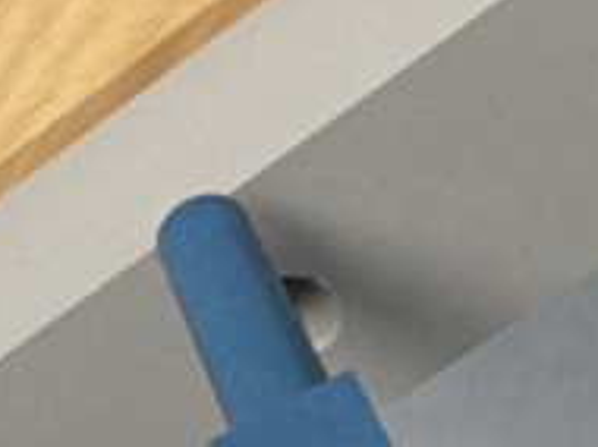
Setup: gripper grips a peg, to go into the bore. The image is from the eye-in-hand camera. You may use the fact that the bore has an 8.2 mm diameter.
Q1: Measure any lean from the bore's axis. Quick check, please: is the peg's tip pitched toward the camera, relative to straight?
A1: No
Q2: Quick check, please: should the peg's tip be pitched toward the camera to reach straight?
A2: Yes
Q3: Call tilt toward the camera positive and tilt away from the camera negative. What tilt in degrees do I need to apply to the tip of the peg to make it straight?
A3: +5°
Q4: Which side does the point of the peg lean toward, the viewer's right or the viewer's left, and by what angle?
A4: The viewer's left, 13°
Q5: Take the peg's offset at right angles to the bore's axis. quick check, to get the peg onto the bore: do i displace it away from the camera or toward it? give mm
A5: away from the camera, 12.7 mm
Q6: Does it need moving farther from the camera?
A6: Yes.
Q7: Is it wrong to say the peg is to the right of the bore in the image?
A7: Yes
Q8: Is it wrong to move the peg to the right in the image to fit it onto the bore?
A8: No
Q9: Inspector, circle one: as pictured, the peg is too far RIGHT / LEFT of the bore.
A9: Left
